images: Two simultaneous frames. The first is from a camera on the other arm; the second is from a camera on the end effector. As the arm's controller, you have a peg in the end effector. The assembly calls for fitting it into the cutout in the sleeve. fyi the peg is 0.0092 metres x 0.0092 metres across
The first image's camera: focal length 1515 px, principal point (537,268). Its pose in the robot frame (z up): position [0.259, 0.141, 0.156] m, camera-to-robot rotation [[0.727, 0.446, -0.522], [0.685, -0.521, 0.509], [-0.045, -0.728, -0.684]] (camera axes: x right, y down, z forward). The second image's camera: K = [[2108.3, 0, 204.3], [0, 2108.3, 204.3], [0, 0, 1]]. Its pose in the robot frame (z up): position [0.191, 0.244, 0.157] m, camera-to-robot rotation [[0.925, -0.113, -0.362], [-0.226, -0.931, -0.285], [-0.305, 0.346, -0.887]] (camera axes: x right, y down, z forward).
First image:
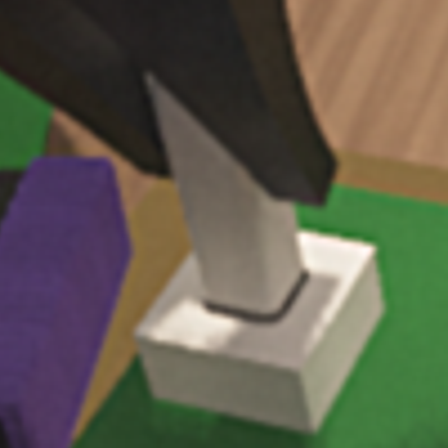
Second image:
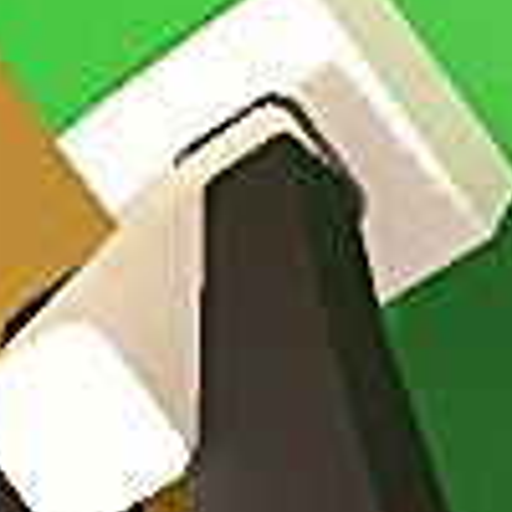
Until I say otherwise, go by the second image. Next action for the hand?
It's lined up and straight, so slide it straight in.
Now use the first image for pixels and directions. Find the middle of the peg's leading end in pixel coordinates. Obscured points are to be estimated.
(255,280)
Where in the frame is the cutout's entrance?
(256,289)
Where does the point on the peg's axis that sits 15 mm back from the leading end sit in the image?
(231,178)
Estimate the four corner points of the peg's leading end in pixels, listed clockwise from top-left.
(237,246), (309,260), (275,315), (200,299)
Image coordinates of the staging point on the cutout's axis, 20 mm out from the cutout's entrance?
(223,152)
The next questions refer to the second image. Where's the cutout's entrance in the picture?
(268,187)
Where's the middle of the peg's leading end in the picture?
(264,193)
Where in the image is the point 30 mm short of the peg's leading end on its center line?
(98,398)
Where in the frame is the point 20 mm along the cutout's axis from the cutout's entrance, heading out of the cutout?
(167,311)
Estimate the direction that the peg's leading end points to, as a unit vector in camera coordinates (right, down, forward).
[0.30, -0.35, 0.89]
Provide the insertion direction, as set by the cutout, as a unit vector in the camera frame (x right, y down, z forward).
[0.31, -0.35, 0.89]
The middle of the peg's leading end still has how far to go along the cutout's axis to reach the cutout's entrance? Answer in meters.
0.0015 m
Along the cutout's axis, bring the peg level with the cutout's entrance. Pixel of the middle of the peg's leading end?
(271,185)
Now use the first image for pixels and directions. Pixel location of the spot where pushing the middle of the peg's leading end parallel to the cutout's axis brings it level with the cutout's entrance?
(258,289)
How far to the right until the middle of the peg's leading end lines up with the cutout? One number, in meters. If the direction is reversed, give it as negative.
-0.0002
